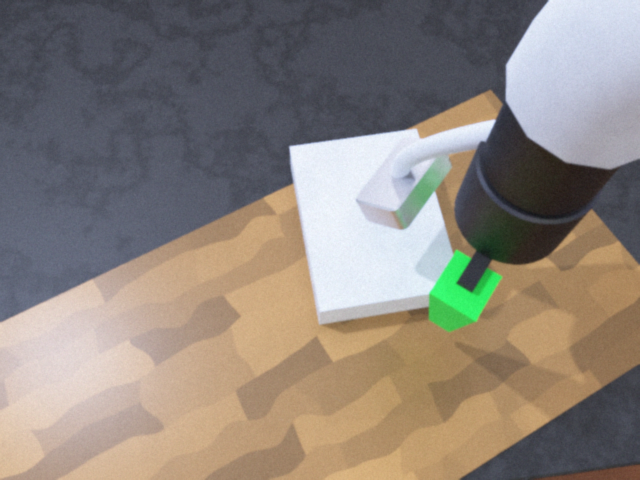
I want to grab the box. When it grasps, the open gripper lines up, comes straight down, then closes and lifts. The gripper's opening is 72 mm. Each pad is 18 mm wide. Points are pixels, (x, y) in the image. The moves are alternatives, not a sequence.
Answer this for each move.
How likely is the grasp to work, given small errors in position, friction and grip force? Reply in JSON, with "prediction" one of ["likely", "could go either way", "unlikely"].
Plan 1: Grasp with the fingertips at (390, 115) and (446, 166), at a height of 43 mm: {"prediction": "unlikely"}
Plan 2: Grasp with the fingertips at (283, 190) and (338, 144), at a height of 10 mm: {"prediction": "unlikely"}
